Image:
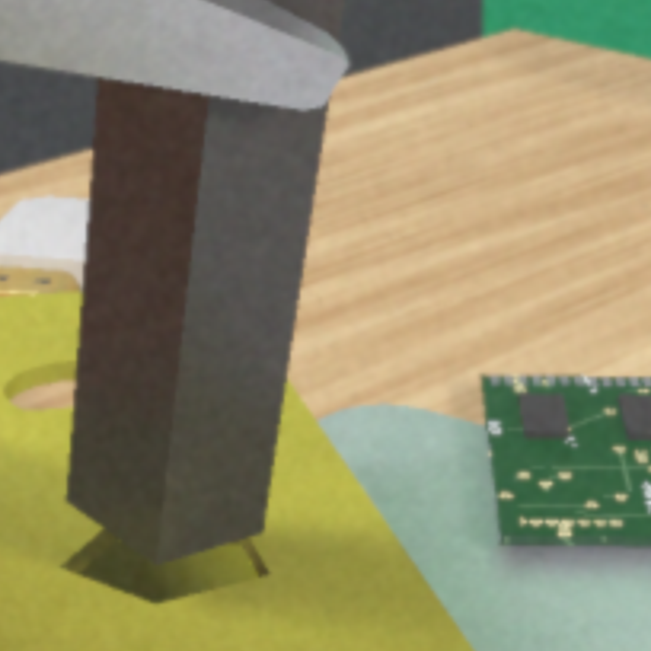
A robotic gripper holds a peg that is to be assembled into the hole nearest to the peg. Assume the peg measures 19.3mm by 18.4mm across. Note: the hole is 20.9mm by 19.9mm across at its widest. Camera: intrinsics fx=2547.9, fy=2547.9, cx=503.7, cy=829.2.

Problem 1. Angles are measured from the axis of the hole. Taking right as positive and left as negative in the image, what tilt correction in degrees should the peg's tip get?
6°

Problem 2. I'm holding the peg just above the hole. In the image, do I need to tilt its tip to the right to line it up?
Yes

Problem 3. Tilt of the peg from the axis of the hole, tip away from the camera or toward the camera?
away

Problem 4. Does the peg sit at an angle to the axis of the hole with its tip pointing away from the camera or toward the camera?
away

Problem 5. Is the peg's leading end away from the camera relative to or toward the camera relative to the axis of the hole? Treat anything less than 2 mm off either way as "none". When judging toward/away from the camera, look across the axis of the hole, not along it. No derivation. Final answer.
none

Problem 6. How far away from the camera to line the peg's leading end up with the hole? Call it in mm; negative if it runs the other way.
0.9

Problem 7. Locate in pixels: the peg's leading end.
(168, 499)

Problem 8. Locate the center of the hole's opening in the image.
(168, 556)

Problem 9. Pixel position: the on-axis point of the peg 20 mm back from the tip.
(187, 337)

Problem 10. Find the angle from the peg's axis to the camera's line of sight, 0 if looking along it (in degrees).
49

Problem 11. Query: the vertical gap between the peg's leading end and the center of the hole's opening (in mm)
6.6

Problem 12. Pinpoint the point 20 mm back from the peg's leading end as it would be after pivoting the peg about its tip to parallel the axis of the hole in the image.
(162, 304)

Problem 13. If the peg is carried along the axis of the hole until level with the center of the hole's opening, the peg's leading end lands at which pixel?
(170, 560)
